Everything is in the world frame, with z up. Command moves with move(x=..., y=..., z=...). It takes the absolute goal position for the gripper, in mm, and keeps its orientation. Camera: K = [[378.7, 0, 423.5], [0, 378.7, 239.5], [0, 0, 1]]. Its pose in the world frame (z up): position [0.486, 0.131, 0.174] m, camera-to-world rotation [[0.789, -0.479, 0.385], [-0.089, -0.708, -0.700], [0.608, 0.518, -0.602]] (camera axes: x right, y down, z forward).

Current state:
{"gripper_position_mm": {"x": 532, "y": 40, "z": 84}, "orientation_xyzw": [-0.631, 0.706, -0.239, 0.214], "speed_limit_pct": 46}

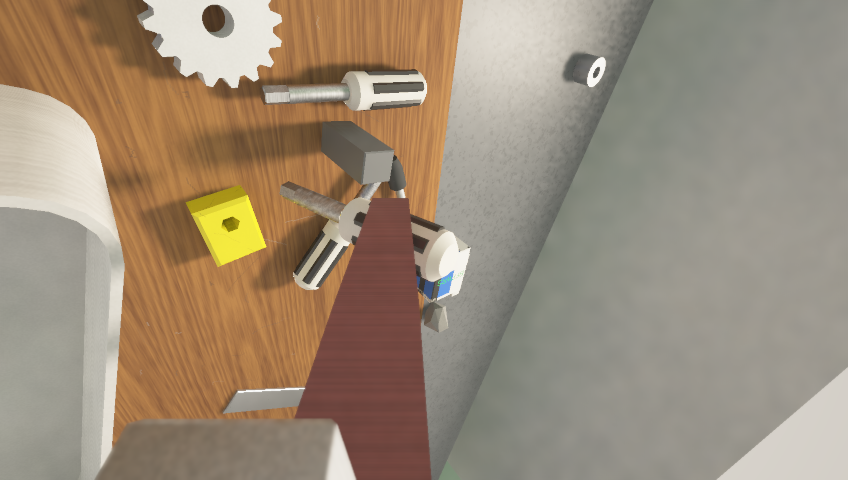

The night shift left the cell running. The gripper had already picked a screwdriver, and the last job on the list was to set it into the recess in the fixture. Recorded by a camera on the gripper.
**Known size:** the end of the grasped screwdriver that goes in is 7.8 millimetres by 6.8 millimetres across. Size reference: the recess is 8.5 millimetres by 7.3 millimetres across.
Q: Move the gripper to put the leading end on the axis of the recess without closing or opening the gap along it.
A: move(x=506, y=24, z=84)

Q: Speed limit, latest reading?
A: 46%
